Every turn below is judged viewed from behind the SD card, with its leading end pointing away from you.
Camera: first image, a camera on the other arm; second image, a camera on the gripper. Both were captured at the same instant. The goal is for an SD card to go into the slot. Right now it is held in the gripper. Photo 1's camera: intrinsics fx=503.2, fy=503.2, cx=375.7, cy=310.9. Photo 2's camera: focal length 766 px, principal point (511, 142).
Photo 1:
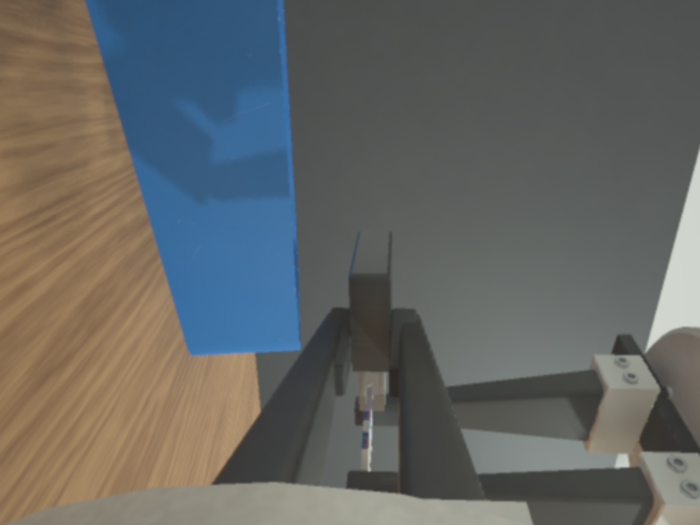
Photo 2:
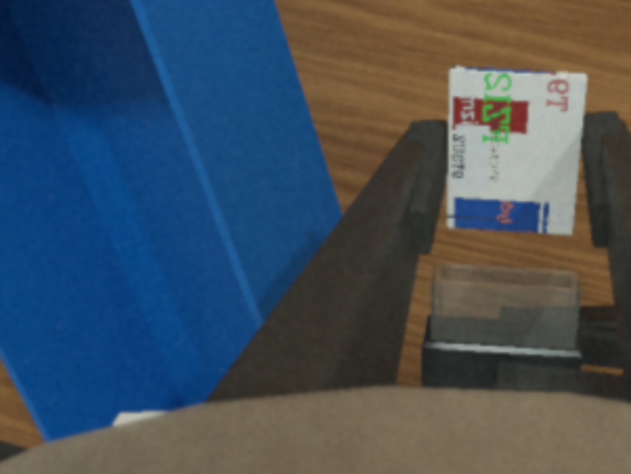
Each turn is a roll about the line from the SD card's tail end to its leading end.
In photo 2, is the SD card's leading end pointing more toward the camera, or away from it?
Away
